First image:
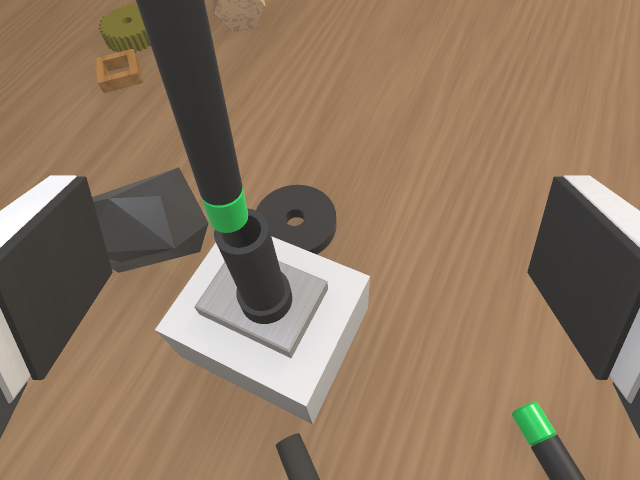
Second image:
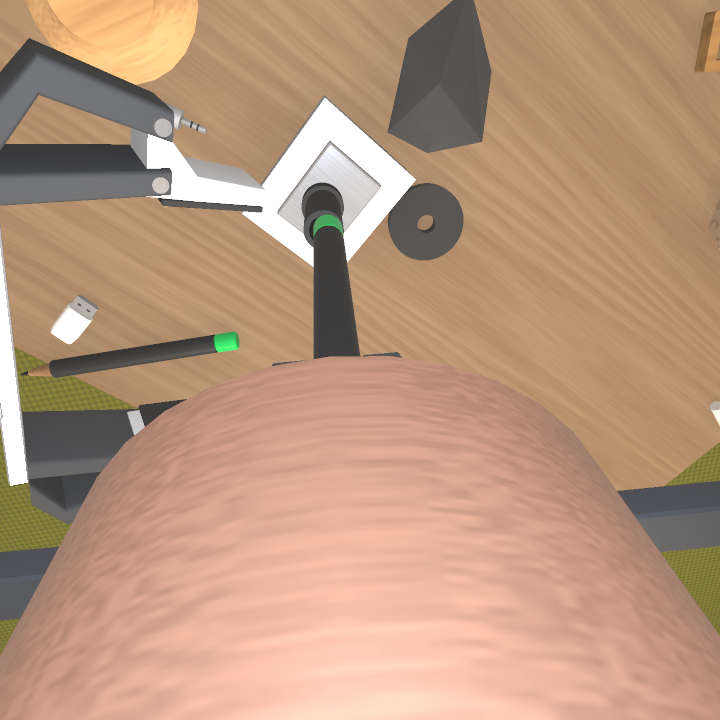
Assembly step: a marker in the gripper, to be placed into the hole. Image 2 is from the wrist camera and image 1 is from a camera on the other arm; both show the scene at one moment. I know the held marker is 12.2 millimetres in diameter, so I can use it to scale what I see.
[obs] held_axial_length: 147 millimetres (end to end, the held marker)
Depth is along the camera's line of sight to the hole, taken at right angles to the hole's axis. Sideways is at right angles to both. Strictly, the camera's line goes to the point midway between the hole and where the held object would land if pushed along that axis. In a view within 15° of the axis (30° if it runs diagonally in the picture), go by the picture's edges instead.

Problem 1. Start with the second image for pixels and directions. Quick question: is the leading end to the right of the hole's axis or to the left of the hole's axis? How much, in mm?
right, 1.7 mm
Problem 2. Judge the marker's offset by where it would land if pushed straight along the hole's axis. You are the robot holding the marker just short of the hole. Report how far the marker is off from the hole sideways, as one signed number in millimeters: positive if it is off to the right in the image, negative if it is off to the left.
+1.7 mm
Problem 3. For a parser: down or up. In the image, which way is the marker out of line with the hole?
up
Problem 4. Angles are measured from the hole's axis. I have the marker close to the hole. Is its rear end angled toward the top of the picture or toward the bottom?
Bottom
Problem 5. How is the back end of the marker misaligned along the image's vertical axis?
Tilted down
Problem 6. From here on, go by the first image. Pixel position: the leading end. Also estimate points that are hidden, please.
[229, 218]
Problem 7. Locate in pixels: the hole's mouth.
[241, 230]
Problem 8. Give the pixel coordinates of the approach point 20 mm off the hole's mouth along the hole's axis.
[227, 192]
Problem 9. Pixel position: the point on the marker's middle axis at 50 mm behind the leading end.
[194, 88]
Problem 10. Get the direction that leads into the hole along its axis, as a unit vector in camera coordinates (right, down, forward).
[0.06, 0.52, 0.85]
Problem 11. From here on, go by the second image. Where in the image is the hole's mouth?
[323, 230]
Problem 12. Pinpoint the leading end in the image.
[327, 228]
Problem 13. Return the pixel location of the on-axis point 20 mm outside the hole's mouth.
[324, 243]
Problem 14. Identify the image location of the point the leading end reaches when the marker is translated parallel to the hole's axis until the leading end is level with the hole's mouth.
[327, 224]
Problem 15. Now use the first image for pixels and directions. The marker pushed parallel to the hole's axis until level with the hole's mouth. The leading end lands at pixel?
[232, 228]
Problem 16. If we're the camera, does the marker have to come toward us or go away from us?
toward us
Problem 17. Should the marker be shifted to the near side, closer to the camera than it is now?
Yes
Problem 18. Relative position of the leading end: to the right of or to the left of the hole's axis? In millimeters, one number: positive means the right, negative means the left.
-2.2
